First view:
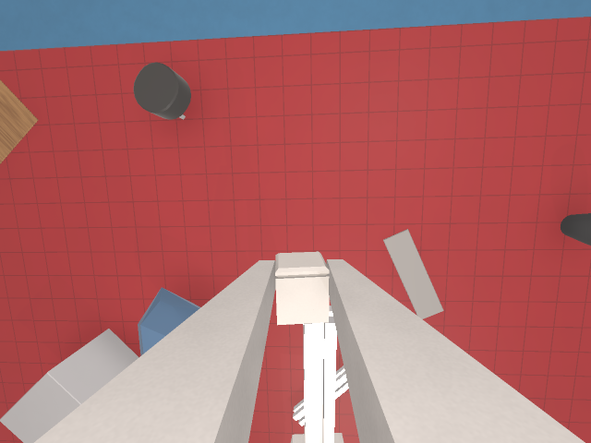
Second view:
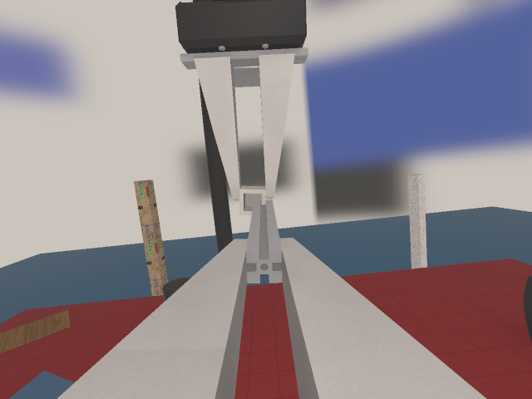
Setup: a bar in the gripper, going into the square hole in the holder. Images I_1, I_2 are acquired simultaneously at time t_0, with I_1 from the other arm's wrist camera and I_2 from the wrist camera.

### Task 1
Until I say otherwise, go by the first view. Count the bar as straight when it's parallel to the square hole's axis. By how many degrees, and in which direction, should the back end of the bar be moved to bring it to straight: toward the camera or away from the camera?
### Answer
2.2°, toward the camera

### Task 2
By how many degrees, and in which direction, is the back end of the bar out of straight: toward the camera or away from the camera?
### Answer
2.2°, away from the camera

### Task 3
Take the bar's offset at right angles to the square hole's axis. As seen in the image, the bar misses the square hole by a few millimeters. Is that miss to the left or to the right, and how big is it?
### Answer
To the right, 8.6 mm

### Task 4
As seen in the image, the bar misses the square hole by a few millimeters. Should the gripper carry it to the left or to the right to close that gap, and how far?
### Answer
To the left, 8.6 mm

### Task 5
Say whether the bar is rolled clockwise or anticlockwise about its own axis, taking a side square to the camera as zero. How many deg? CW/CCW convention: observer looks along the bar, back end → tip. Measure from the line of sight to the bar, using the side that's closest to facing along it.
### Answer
Clockwise, 6.3 deg

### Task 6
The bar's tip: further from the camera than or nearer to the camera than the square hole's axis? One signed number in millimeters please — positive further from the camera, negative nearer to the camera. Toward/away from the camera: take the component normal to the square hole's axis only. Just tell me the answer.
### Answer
5.1

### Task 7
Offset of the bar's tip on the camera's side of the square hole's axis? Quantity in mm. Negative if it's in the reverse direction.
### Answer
-5.1

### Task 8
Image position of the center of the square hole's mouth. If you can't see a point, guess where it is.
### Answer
(300, 310)

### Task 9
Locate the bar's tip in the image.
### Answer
(319, 314)

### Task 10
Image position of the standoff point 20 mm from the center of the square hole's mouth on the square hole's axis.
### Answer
(301, 347)

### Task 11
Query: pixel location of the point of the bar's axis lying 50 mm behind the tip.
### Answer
(318, 397)

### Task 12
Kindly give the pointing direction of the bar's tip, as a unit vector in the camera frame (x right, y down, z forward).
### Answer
[-0.02, -0.97, -0.24]

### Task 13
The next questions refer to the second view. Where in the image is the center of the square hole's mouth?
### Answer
(252, 202)

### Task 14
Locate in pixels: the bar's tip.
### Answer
(263, 208)

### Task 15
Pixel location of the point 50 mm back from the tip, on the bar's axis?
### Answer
(263, 228)

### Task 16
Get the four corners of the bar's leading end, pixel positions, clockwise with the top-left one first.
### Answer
(254, 200), (272, 199), (272, 217), (254, 217)

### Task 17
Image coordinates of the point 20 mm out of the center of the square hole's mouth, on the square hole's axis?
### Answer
(251, 207)

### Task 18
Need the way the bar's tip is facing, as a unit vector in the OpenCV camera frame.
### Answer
[-0.01, -0.21, 0.98]

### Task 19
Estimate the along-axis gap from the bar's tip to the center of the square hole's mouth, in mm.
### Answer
5.0 mm

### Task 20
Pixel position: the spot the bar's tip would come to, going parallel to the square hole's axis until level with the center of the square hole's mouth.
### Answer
(263, 207)

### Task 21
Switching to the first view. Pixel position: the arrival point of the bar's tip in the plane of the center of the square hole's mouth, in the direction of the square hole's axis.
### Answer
(319, 304)

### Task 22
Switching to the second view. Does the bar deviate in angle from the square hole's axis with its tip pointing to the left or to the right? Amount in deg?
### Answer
0.0 deg

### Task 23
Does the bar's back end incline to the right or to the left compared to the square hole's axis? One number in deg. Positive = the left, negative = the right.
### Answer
0.0

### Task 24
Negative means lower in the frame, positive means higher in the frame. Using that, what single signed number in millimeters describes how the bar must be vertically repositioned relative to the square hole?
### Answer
+4.3 mm

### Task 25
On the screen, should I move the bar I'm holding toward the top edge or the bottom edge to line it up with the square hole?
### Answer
top

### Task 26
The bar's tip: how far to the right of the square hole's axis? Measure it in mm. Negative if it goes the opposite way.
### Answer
9.0

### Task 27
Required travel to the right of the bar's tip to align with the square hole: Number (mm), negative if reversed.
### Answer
-9.0
